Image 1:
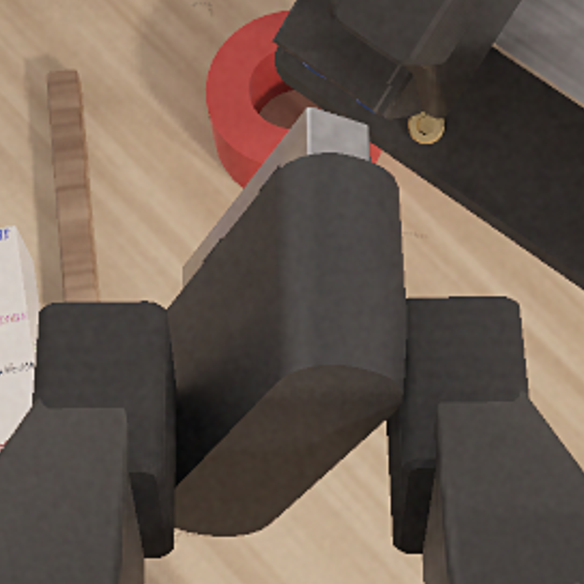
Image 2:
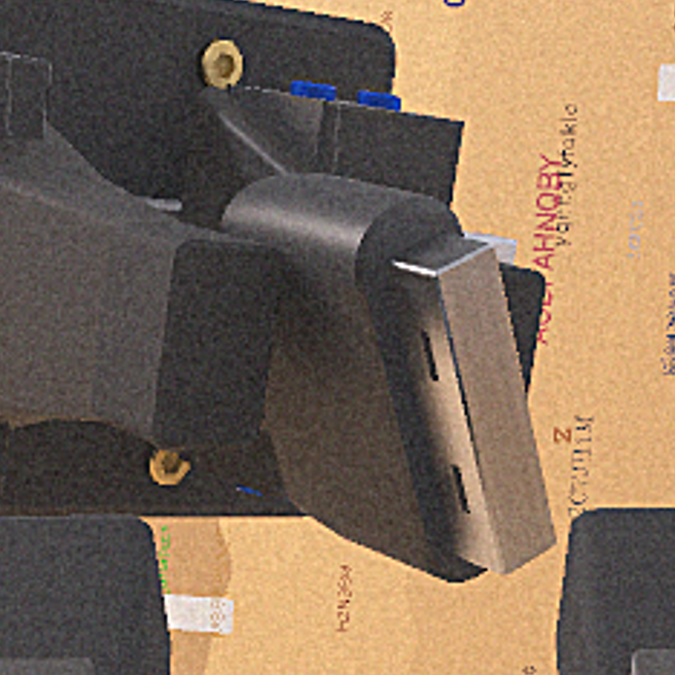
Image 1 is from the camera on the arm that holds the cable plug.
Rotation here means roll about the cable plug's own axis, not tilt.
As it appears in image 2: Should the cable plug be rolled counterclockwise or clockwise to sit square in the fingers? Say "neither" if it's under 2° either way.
Clockwise

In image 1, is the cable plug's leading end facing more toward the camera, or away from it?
Away
